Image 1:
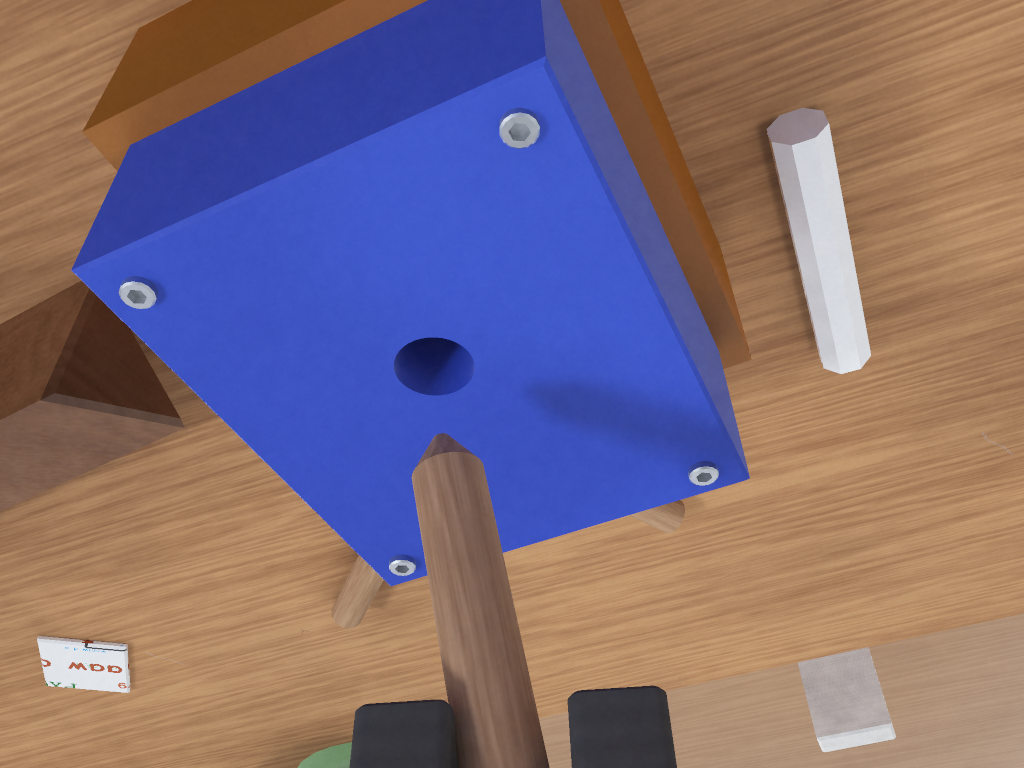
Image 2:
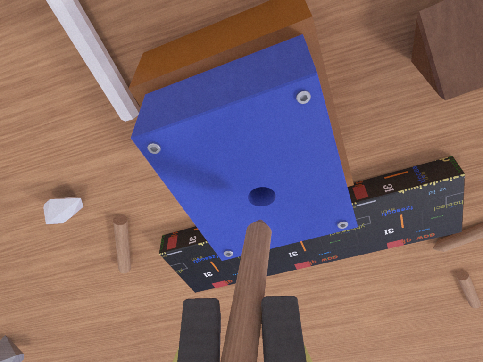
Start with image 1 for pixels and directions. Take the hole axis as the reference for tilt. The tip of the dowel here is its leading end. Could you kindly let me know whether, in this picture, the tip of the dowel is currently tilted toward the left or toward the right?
The tip is tilted toward the left.
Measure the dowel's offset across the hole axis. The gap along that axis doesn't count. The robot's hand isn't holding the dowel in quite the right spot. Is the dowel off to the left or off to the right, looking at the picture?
It's off to the right.
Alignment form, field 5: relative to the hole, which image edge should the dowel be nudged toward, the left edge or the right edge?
Left edge
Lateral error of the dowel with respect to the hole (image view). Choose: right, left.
Right
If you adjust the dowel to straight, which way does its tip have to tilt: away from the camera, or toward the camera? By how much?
Away from the camera, 6 degrees
